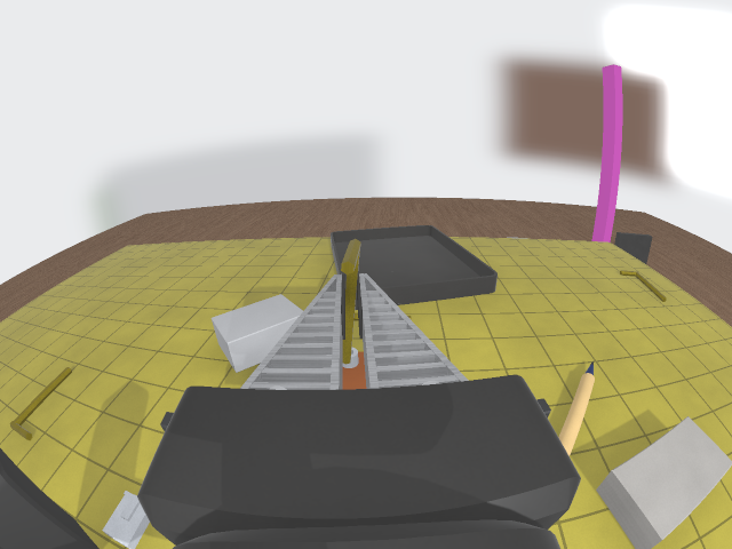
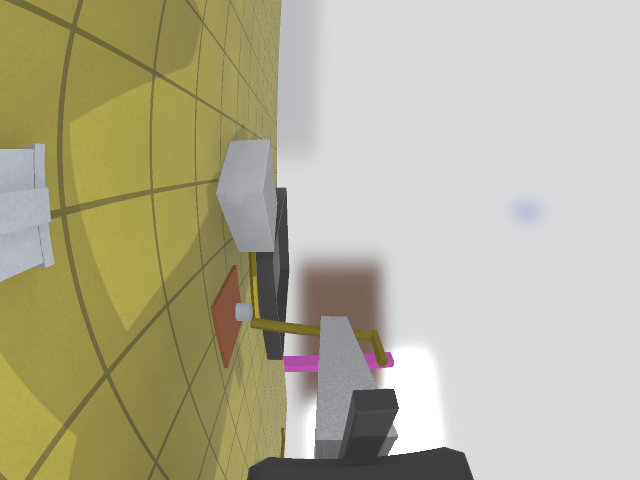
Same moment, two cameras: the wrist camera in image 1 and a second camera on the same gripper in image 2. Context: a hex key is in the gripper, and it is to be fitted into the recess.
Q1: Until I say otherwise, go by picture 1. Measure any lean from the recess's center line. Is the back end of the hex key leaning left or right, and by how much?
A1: Right, 7°
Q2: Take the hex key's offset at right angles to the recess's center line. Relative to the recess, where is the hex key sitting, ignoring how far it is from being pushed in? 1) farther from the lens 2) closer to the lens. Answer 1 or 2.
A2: 2
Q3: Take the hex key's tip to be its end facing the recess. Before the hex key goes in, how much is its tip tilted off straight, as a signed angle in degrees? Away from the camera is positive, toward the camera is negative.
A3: +3°
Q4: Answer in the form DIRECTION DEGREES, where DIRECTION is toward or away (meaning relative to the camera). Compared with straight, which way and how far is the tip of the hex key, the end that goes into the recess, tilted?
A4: away 3
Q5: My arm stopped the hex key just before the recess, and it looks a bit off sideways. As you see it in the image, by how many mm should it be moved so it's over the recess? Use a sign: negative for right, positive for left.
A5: -2 mm
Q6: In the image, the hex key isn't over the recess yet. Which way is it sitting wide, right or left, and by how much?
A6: Left, 2 mm
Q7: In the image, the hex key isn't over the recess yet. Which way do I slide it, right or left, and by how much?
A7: Right, 2 mm
